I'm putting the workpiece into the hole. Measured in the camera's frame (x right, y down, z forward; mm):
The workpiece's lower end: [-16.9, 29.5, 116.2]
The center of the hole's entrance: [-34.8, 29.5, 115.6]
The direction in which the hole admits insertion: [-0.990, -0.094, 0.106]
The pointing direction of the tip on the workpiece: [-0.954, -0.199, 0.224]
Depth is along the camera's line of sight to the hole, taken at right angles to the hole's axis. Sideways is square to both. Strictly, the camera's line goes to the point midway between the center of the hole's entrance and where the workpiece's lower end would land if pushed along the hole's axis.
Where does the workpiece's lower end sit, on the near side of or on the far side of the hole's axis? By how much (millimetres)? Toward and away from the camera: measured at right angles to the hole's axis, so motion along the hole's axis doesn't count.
Far side, 2 mm
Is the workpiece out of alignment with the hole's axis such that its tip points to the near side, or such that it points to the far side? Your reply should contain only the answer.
Far side
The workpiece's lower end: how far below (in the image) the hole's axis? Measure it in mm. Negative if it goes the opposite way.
-2
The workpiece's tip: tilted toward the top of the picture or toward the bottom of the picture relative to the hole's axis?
Up
